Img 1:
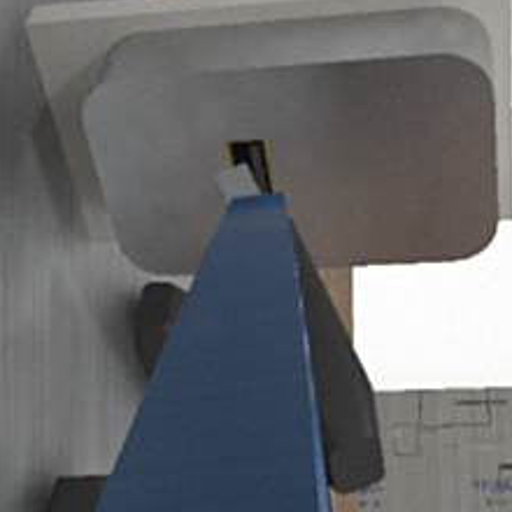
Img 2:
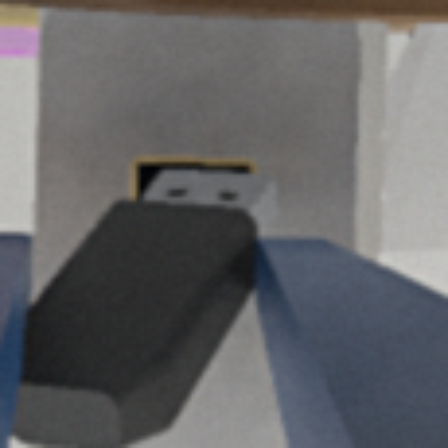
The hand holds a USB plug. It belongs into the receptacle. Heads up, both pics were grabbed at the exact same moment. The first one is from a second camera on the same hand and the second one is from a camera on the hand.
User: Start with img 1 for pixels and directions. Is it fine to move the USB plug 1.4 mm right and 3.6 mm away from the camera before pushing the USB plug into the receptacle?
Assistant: No. Tilt the USB plug's rear end 26° left and 4° toward the camera, pivoting on its leading end. Then make that move, and slide it straight in.
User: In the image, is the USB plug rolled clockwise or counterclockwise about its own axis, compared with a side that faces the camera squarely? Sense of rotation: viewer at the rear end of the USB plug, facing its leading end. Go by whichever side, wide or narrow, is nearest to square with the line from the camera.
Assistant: clockwise
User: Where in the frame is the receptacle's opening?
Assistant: (252, 177)
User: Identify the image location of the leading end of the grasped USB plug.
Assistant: (237, 198)
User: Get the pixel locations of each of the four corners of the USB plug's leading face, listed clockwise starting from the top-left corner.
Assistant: (213, 173), (245, 161), (260, 222), (229, 233)
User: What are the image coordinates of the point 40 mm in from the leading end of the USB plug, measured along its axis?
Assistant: (341, 429)
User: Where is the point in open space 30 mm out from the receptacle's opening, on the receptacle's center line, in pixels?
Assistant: (222, 312)
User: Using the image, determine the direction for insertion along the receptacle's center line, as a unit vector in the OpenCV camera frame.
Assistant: [0.11, -0.65, 0.75]
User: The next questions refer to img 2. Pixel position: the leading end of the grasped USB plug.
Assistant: (220, 190)
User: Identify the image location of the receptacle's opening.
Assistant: (193, 186)
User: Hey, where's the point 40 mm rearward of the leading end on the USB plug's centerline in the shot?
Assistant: (84, 386)
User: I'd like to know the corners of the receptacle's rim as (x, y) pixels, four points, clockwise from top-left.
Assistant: (136, 161), (252, 164), (251, 211), (135, 207)
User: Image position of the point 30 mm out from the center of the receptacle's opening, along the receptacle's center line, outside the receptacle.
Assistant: (161, 199)
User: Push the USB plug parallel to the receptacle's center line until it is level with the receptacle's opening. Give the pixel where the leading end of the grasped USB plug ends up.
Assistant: (229, 186)
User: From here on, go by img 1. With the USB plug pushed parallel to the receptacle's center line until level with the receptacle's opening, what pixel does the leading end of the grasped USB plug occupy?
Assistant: (247, 154)
